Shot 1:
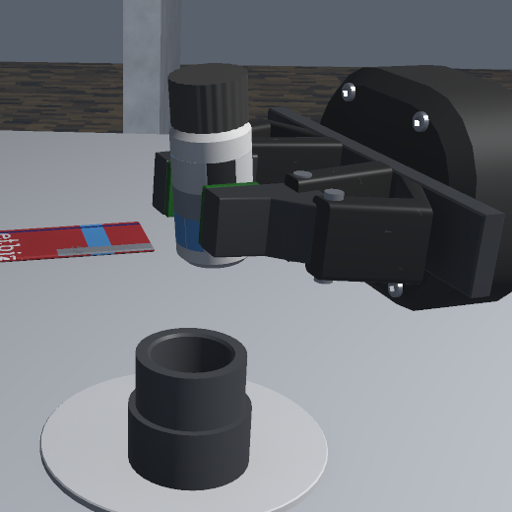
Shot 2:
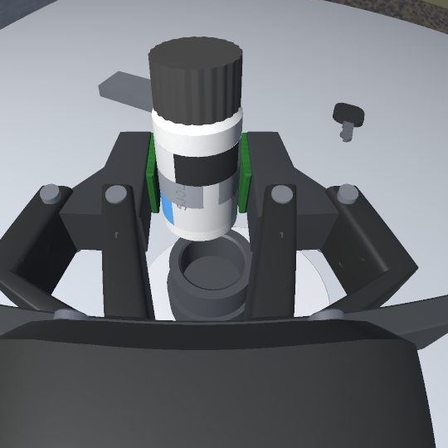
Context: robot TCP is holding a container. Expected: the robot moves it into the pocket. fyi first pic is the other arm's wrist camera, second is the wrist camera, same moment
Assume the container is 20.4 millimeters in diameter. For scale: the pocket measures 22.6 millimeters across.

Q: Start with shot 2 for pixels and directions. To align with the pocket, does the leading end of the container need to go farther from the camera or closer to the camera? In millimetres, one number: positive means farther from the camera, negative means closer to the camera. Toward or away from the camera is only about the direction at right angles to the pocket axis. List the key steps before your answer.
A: Shot 2: leading end at (200, 217), pocket at (212, 260)
Shot 1: leading end at (215, 254), pocket at (191, 352)
Let g be the gap along the axis, d the offset away from shot 2's camera, and s the offset to the right in shot 2
s ≈ -4.0 mm
In shot 2 it looks 11.7 mm out along the axis: 0.52 g + 0.85 d + 0.03 s = 11.7
In shot 1 it looks 25.7 mm out along the axis: 0.89 g - 0.17 d + 0.42 s = 25.7
Solving: g = 29.9 mm, d = -4.4 mm
=> 4.4
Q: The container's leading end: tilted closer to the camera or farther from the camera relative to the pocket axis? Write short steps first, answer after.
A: If it were straight, the container would be seen about 38° from end-on
It's seen about 43° from end-on
Its upper end leans 43 - 38 = 5° farther from the camera, so its leading end points closer to the camera
=> Closer
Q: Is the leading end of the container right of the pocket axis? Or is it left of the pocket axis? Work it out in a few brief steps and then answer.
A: Leading end at (200, 217), pocket at (212, 260)
Gap along the axis ≈ 29.9 mm
Pushed straight in, it lands at (200, 270)
Its miss has a component of 11.7 px left
Scale that way ≈ 2.88 px/mm
Offset = 11.7 / 2.88 = 4.1 mm
=> Left
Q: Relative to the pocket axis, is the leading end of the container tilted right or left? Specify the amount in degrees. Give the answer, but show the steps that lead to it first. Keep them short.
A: Leading end at (200, 217)
30 mm back along its center line: (197, 127)
If it were straight, that would be at (199, 134)
The difference has a component of 2.3 px left
At about 4.42 px/mm, that's 2.3 / 4.42 = 0.5 mm
Its upper end leans asin(0.5 / 30) = 1° that way, so its leading end points right
=> Right, 1°
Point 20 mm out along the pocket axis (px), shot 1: (193, 285)
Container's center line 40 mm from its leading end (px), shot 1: (209, 107)
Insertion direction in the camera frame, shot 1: [0.01, 0.91, 0.41]
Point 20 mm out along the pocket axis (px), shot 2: (214, 226)
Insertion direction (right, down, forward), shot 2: [0.01, 0.75, 0.66]
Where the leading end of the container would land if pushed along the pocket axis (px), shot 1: (211, 356)
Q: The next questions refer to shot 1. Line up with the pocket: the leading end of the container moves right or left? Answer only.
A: Left
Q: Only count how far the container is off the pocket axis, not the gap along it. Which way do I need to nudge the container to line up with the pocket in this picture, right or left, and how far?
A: Left, 5.7 mm
